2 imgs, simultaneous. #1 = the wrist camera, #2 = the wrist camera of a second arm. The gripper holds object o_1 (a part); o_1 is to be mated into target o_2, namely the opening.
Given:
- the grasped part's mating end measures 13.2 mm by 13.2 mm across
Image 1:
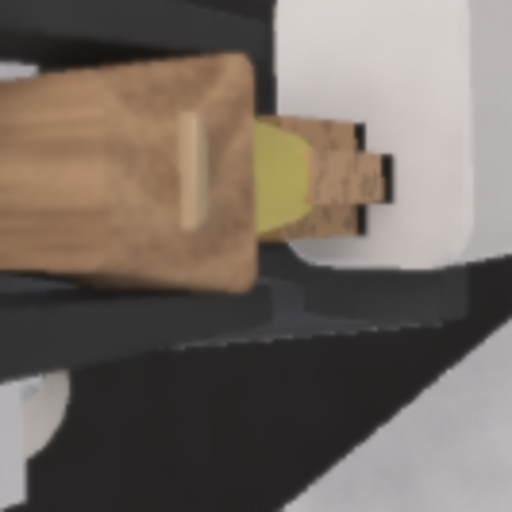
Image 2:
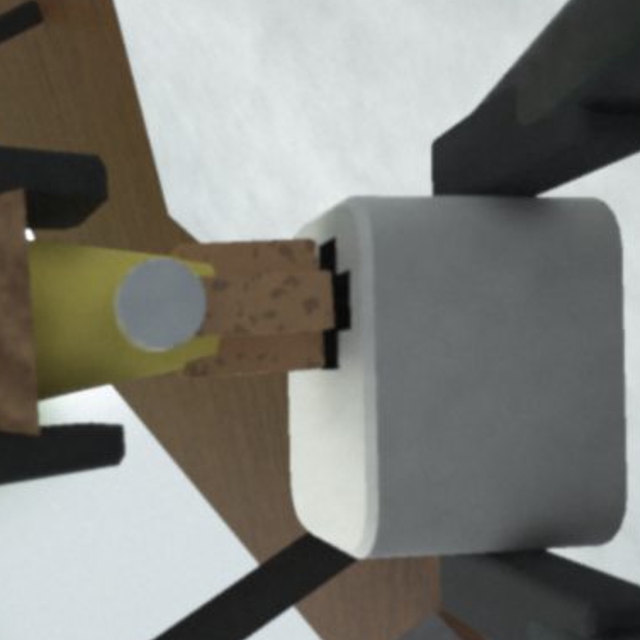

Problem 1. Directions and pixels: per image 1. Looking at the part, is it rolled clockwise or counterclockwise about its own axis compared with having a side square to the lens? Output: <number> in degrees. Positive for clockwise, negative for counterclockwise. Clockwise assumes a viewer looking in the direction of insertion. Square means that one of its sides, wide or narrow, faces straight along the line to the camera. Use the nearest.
-3
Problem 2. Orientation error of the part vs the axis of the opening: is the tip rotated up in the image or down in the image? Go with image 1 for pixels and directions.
Down
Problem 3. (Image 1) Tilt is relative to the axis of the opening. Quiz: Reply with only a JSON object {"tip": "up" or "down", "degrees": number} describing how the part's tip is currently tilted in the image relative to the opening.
{"tip": "down", "degrees": 2}
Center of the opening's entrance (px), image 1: (345, 179)
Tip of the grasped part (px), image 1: (337, 179)
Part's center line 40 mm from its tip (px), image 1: (70, 174)
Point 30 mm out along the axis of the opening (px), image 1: (170, 188)
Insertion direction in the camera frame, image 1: [0.51, -0.05, 0.86]
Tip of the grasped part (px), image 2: (311, 306)
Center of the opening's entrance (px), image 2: (328, 305)
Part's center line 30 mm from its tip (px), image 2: (18, 321)
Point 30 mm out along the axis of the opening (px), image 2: (36, 308)
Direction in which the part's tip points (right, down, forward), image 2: [0.99, -0.07, 0.15]
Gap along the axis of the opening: 1.8 mm
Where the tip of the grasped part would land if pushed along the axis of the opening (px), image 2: (328, 306)
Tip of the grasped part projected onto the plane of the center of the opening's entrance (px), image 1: (345, 179)
